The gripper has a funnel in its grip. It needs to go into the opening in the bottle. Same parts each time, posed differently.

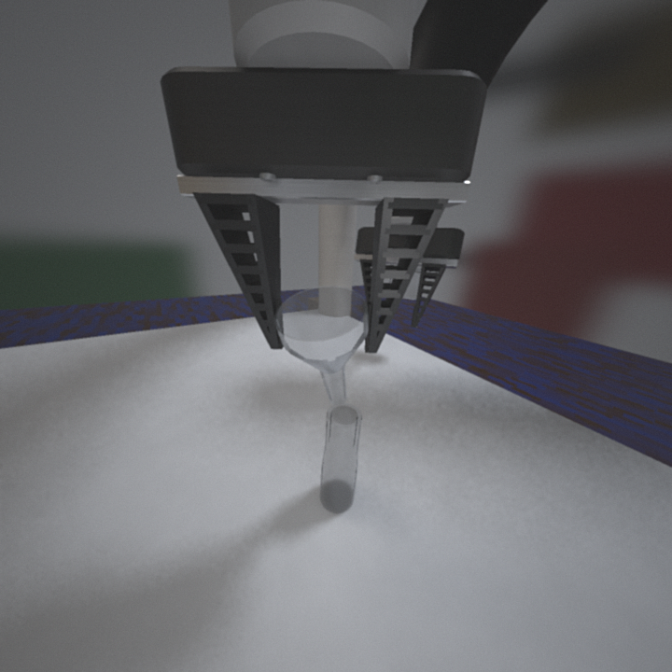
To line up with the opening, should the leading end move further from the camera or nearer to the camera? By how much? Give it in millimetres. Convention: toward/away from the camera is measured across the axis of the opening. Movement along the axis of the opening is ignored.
0.3 mm further
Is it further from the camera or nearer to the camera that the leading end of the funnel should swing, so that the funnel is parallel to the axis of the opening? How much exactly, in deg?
20° nearer
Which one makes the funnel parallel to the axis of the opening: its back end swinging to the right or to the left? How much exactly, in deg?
9° right
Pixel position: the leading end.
[338, 397]

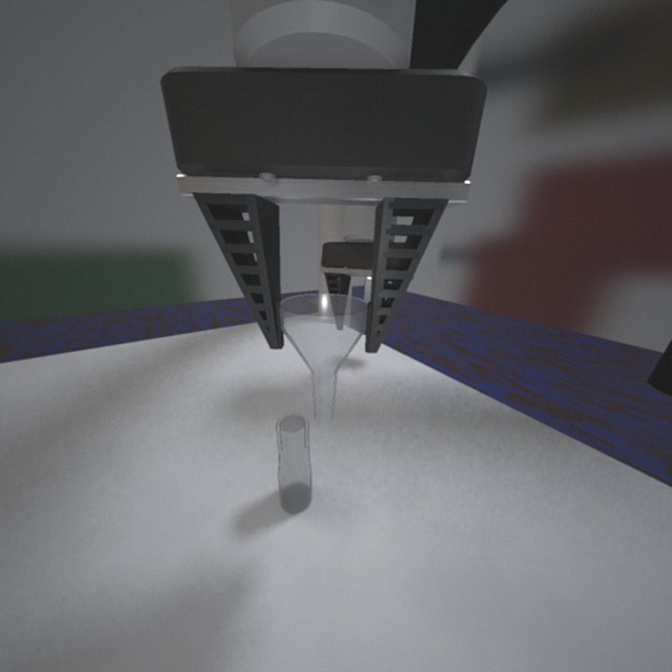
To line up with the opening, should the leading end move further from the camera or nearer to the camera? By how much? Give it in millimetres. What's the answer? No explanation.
24.5 mm further
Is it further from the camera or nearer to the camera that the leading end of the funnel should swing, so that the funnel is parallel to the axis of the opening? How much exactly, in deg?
0°
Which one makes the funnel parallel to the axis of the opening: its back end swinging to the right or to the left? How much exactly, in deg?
1° right
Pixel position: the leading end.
[324, 417]

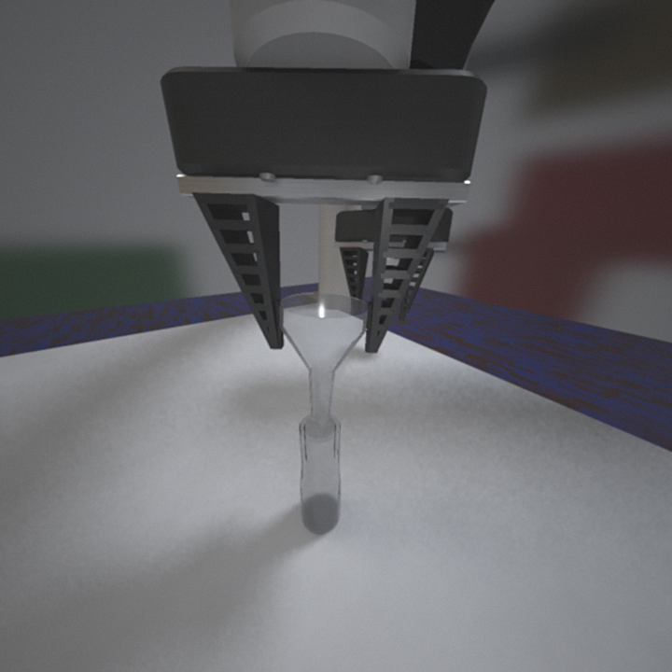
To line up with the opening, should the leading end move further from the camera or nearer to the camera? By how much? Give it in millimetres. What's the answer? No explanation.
5.2 mm nearer
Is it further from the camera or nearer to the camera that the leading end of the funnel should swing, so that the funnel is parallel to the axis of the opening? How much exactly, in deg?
0°
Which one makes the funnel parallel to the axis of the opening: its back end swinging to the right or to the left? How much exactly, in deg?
2° left
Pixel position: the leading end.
[320, 416]

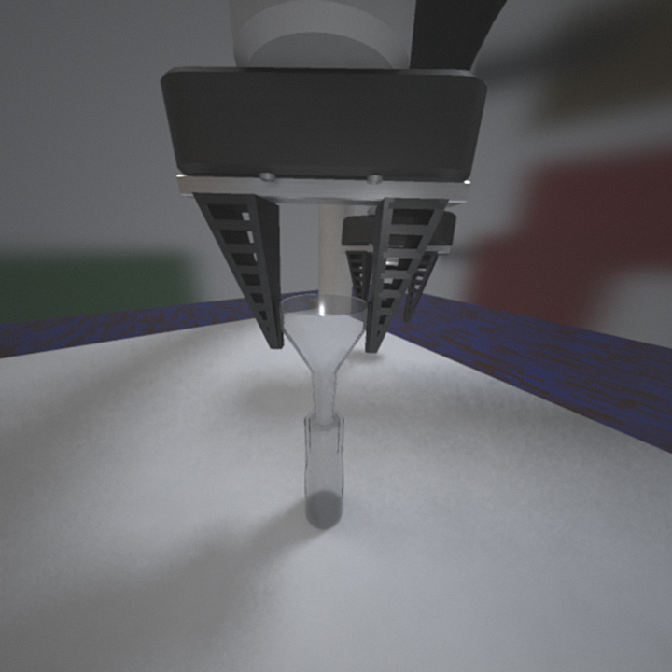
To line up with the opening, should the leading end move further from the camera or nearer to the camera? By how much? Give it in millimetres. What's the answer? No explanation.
0.0 mm
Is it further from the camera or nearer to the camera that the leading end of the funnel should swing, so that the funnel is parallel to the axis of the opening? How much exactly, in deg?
0°
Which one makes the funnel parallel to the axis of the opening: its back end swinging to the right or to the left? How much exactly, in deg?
0°
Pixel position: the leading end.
[324, 417]

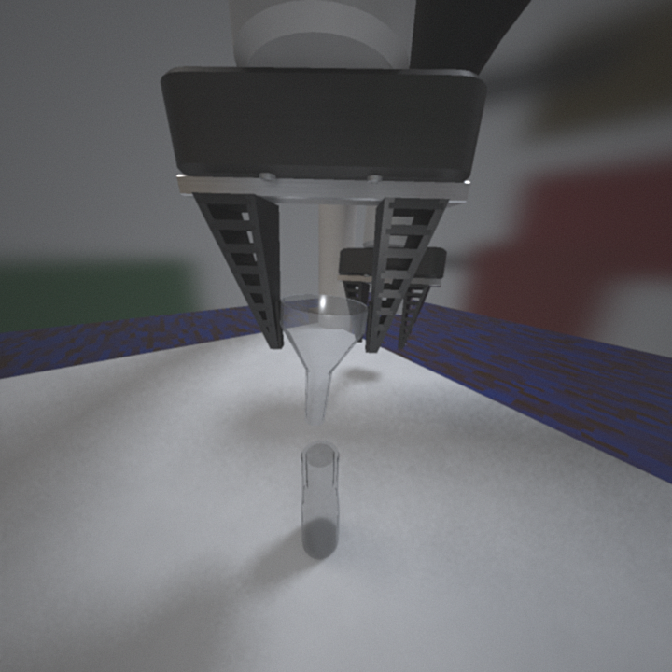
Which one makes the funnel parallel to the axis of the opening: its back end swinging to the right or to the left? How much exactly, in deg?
5° left
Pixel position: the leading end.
[314, 419]

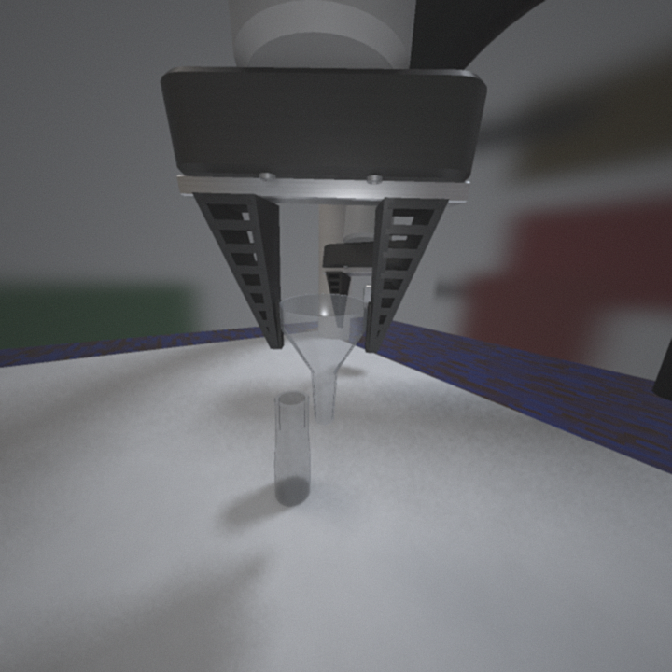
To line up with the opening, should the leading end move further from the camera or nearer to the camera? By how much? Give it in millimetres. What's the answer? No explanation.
26.8 mm further
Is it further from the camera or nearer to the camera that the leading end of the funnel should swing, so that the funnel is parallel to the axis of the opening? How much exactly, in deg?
8° nearer
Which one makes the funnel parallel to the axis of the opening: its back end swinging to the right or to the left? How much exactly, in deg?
2° right
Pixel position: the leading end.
[324, 417]

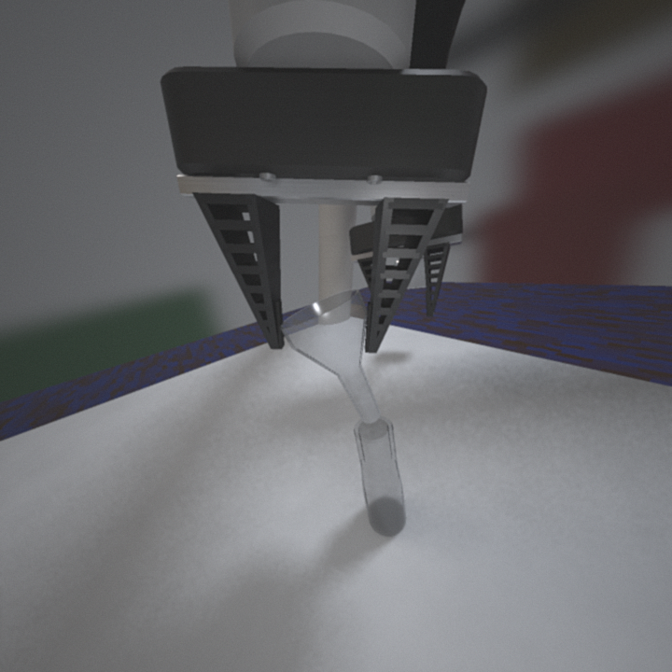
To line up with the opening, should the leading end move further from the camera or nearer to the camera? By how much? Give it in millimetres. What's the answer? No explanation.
3.0 mm further
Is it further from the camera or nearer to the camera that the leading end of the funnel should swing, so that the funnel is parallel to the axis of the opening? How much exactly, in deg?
2° further
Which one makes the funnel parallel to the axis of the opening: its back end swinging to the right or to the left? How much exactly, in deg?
14° right
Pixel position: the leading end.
[371, 415]

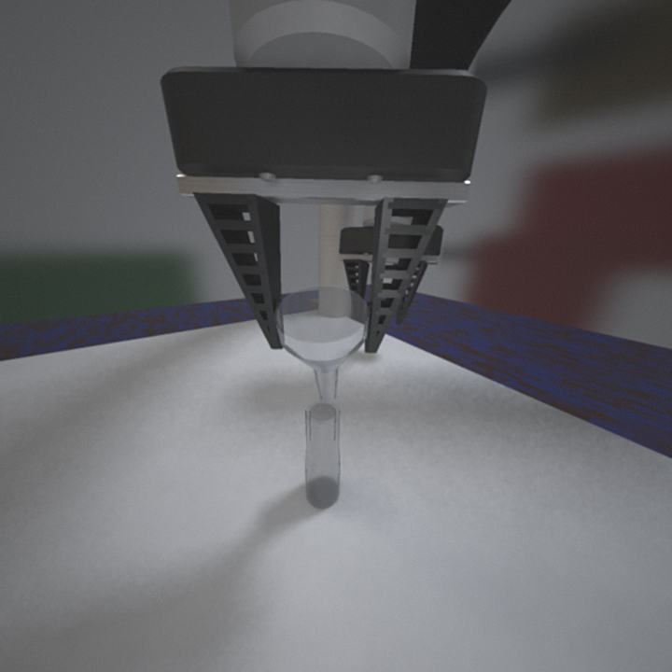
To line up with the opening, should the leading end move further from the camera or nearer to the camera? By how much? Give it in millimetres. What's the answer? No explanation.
2.5 mm further
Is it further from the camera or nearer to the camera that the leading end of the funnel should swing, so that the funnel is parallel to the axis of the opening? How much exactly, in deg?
21° nearer
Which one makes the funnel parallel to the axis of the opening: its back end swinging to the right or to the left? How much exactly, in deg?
3° right
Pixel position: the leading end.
[328, 395]
